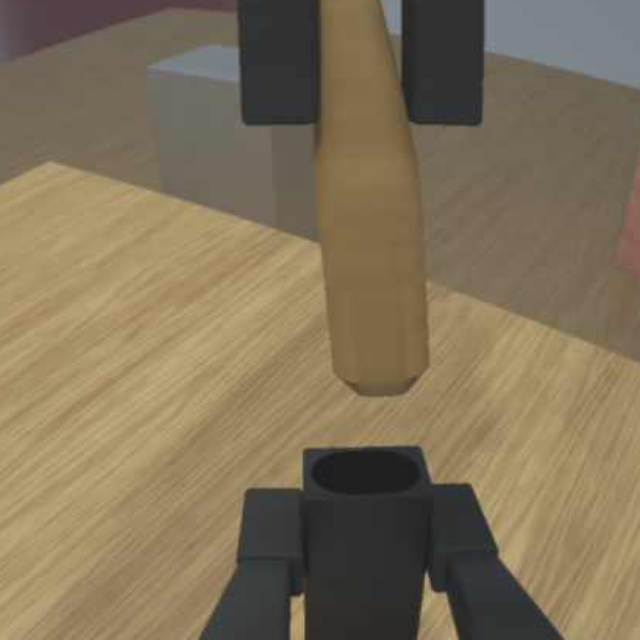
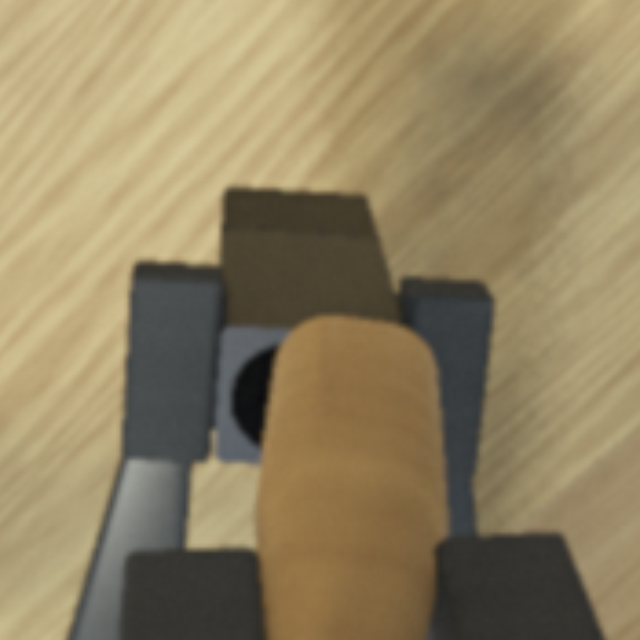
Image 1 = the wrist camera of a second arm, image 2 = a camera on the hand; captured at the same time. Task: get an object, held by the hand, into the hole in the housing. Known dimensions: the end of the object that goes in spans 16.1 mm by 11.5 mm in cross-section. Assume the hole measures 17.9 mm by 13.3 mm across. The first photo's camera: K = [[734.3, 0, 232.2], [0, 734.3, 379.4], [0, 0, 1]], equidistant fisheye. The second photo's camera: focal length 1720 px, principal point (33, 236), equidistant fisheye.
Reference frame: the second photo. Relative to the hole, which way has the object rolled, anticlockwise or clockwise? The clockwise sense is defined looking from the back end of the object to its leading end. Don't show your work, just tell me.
clockwise
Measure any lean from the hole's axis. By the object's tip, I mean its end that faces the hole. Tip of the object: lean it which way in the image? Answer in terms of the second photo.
Left
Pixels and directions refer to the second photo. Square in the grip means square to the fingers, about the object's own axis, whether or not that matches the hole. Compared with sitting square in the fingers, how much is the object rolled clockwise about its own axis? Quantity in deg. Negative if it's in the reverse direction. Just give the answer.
9
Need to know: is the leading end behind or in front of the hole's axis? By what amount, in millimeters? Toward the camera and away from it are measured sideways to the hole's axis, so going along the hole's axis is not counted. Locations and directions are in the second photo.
in front, 8 mm
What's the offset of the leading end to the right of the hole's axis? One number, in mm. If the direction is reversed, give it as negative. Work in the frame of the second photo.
5
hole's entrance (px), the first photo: (365, 471)
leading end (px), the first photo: (382, 387)
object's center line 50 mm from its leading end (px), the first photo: (356, 80)
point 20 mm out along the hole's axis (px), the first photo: (368, 358)
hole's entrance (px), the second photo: (311, 400)
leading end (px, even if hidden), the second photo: (356, 358)
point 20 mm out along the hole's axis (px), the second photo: (320, 479)
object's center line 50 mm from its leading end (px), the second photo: (346, 609)
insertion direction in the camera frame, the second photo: [0.11, -0.29, 0.95]
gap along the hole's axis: 11 mm
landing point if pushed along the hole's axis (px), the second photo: (349, 322)
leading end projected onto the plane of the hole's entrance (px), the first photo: (380, 442)
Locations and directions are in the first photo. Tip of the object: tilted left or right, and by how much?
Right by 4°
